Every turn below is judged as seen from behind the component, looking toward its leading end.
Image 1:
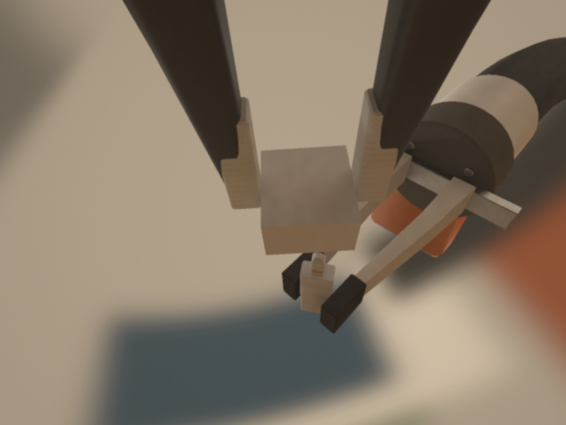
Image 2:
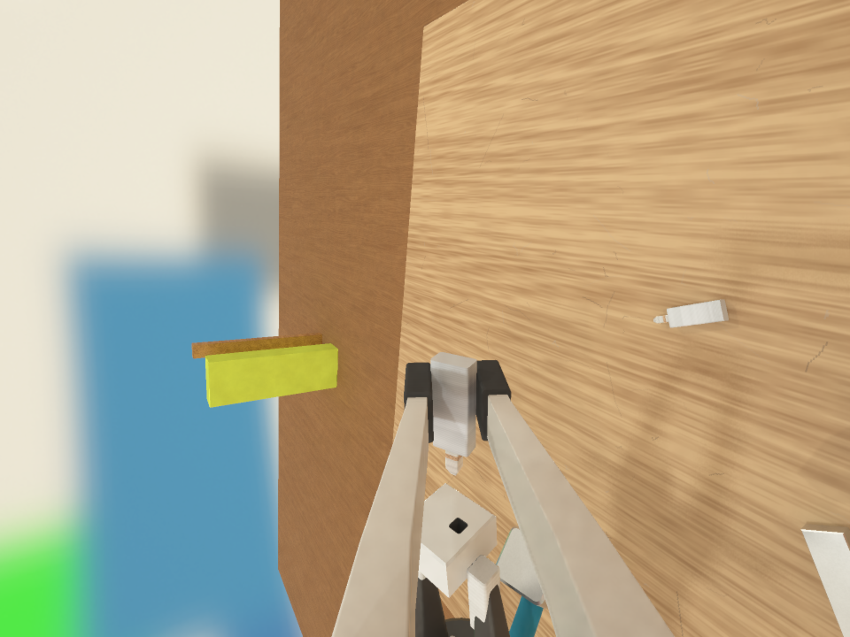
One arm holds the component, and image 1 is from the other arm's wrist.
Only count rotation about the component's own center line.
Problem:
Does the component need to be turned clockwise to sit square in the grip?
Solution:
No
